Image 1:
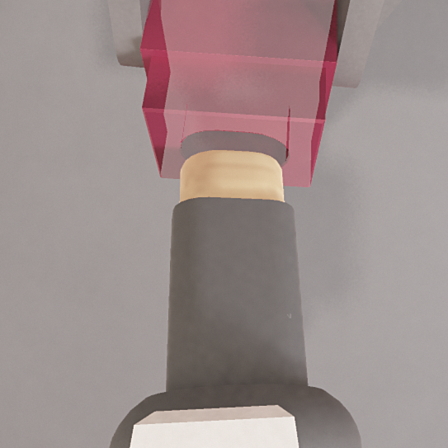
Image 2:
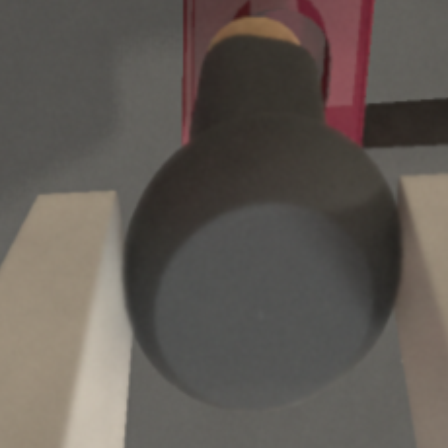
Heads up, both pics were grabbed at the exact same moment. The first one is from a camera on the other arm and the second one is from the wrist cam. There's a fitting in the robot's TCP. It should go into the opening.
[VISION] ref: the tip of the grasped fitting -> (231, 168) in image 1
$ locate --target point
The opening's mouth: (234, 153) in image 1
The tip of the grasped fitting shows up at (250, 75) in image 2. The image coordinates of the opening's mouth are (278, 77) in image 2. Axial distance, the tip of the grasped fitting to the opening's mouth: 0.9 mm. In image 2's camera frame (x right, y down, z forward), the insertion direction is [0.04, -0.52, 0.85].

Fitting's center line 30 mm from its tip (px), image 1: (235, 361)
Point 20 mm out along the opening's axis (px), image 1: (223, 277)
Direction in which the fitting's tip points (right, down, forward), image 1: [-0.06, -0.86, 0.50]
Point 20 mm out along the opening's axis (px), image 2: (284, 141)
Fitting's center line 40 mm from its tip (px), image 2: (260, 263)
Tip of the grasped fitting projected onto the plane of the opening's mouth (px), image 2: (250, 73)
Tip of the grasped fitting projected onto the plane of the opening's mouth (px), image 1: (232, 163)
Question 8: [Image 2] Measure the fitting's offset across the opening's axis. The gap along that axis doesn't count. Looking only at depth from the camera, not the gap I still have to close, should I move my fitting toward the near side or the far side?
Toward the far side.
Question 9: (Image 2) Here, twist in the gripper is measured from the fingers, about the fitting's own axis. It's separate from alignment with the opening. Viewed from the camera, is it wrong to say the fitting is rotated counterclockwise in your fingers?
Yes
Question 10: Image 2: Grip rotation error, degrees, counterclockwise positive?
-13.5°
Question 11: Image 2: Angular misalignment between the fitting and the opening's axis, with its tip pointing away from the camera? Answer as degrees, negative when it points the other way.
-5.9
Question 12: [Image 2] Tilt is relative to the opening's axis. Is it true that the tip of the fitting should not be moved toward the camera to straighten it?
Yes
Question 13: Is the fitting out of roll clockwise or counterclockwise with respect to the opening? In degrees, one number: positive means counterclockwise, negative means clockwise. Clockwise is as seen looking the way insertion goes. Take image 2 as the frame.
-9.0
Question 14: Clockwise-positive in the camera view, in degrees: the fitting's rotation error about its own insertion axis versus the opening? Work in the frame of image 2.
9.0°
